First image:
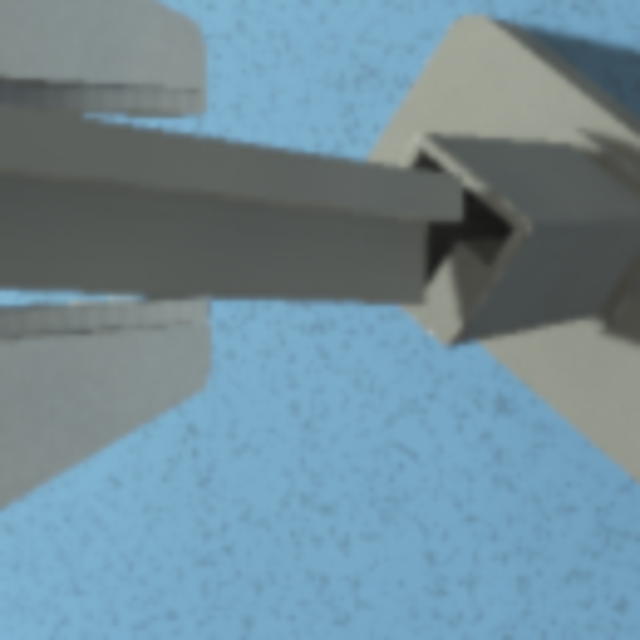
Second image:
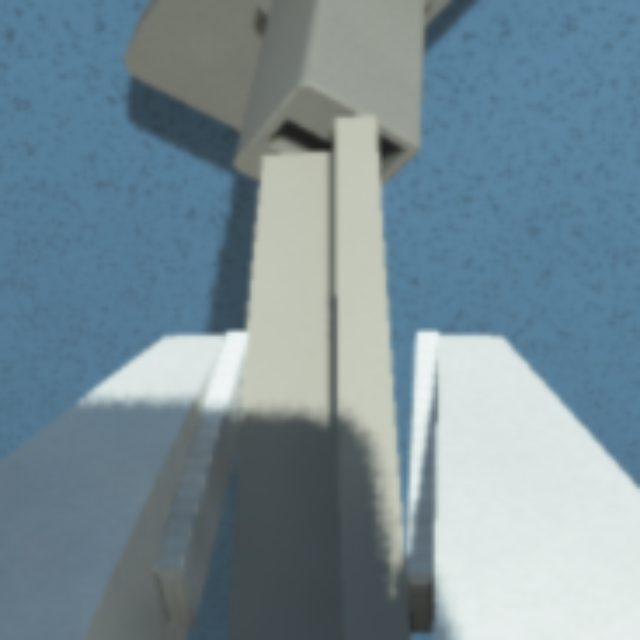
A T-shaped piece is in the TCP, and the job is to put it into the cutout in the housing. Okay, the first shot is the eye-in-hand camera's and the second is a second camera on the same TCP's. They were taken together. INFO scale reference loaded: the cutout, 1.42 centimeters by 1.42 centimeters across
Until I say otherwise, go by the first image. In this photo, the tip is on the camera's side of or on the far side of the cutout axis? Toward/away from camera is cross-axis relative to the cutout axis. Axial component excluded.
Far side
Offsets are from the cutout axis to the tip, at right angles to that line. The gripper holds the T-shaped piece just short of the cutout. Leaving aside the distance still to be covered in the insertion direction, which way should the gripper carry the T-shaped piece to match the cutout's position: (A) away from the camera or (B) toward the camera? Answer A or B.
B
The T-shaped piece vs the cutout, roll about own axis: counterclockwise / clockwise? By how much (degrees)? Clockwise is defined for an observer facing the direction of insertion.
Counterclockwise, 37.9°
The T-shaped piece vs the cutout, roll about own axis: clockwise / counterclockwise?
Counterclockwise
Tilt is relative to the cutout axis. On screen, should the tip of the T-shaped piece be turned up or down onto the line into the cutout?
up
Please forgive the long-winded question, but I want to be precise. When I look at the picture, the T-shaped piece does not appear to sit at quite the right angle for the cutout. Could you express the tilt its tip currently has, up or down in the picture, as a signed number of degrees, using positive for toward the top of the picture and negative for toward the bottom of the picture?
-5.4°
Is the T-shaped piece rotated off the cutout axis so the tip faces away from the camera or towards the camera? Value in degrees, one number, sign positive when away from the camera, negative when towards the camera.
-7.4
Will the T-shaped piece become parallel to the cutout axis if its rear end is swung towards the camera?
Yes
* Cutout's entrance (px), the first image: [433, 240]
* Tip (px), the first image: [412, 241]
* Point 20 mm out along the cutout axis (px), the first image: [330, 246]
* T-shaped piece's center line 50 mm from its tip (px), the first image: [32, 206]
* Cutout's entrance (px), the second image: [325, 157]
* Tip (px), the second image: [321, 165]
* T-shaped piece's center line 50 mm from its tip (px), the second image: [319, 502]
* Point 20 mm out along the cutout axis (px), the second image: [309, 278]
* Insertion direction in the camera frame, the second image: [0.00, -0.82, 0.57]
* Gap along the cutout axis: 2.7 mm
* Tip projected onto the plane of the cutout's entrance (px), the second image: [323, 151]
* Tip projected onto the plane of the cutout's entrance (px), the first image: [424, 240]
